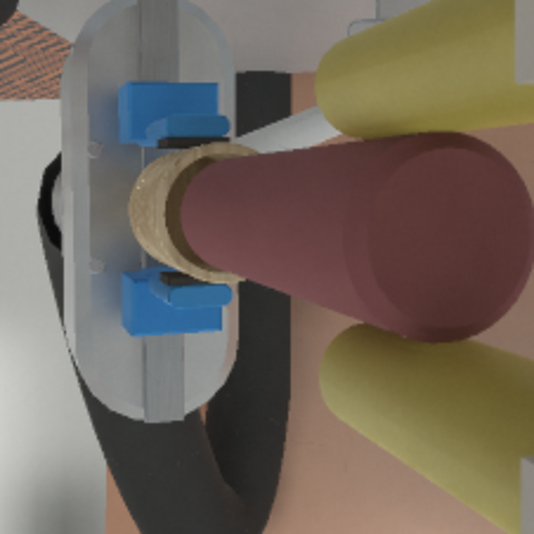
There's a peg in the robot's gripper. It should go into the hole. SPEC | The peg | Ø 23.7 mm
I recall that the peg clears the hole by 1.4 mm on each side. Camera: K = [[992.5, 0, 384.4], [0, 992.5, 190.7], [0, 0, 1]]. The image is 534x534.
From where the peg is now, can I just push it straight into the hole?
Yes. It's lined up and straight, so push it straight in.
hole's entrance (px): (225, 213)
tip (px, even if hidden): (235, 214)
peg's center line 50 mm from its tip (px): (304, 221)
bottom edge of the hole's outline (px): (225, 273)
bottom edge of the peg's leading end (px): (235, 261)
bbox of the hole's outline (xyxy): [165, 153, 283, 273]

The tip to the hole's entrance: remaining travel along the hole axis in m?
Unclear from nearly end-on: probably 0.0030 to 0.0260 m. A side view would settle it.
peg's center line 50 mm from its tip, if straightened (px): (304, 221)
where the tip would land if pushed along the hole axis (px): (225, 213)
